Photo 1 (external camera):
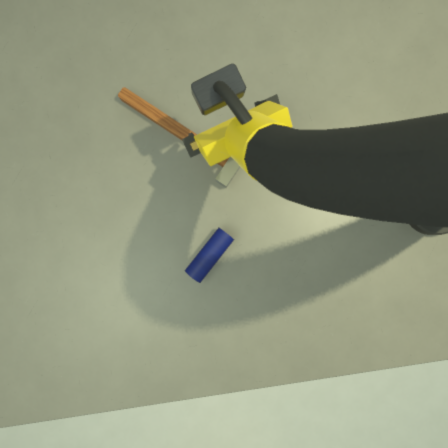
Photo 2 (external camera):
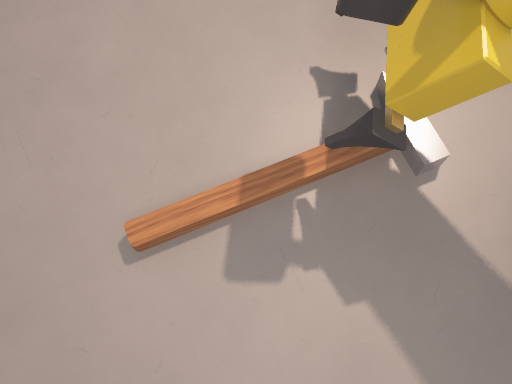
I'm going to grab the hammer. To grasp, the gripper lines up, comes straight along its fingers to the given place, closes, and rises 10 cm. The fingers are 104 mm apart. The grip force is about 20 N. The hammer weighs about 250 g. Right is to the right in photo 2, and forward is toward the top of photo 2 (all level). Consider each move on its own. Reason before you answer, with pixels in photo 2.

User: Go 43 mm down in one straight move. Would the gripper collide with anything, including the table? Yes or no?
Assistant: Path of the gripper's tip: (333, 74) to (324, 106)
Height above the table: 45 mm to 2 mm
After 28 mm, a finger hits the hammer at (325, 159).
Answer: Yes

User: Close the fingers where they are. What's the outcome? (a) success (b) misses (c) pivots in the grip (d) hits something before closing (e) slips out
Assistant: Open fingertips: (328, 139) and (337, 14)
Their height above the table: 45 mm
Way in: clear.
Between the pads: nothing. They close 35 mm short of it.
Answer: b

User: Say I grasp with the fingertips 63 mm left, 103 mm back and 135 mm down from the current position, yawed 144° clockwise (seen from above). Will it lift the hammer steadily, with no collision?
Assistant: Open fingertips: (216, 213) and (273, 315)
Their height above the table: -90 mm
Way in: a finger hits the table at (192, 349).
Answer: No.

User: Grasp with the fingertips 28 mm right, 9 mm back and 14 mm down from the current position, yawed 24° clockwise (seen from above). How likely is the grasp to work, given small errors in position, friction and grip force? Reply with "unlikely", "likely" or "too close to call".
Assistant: Open fingertips: (336, 151) and (400, 46)
Their height above the table: 31 mm
Way in: clear.
Between the pads: nothing. They close 14 mm to the side of it.
Answer: unlikely
